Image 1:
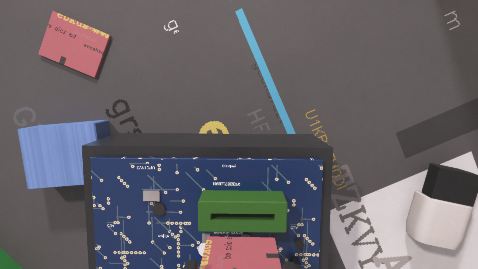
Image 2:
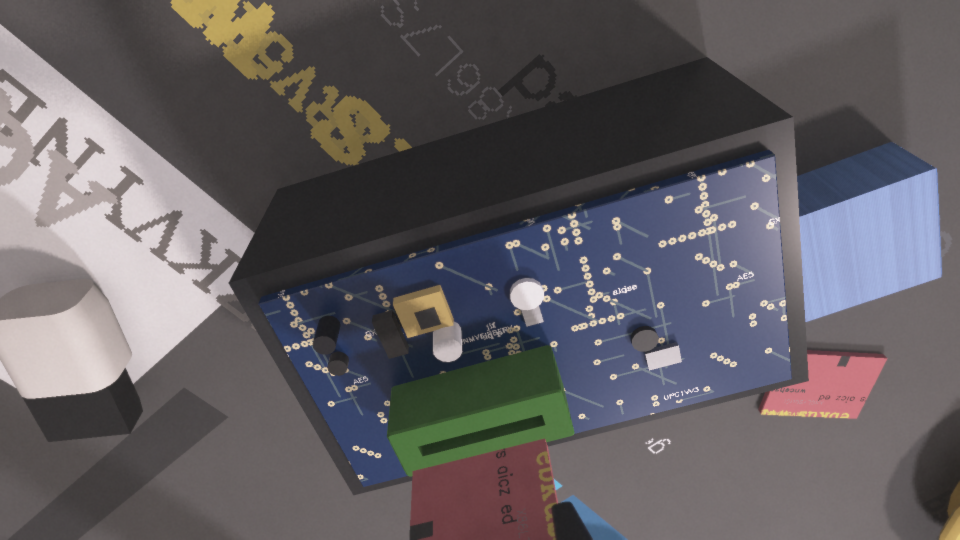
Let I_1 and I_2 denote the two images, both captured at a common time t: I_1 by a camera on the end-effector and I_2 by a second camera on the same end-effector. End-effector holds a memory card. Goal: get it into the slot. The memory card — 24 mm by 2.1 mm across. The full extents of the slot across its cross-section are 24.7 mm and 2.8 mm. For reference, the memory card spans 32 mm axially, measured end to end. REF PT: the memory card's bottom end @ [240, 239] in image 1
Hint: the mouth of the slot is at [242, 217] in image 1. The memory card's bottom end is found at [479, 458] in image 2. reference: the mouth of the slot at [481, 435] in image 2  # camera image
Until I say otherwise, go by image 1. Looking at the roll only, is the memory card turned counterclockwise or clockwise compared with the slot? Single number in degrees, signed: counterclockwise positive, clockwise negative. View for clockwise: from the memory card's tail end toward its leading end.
-0.4
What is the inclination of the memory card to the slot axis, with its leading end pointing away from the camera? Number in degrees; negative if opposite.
0.0
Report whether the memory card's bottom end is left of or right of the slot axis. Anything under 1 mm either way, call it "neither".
neither
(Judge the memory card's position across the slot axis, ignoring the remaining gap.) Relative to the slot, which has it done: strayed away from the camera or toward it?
away
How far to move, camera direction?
4.4 mm toward the camera.
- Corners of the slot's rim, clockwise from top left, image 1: [210, 213], [274, 214], [274, 221], [210, 220]
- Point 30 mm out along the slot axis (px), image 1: [242, 255]
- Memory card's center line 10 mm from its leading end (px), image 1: [240, 253]
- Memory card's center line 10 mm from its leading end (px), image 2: [482, 504]
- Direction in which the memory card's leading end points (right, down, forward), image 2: [-0.05, -0.51, 0.86]
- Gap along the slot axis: 9.8 mm
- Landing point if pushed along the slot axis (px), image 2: [477, 419]
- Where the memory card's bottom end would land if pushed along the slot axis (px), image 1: [241, 228]
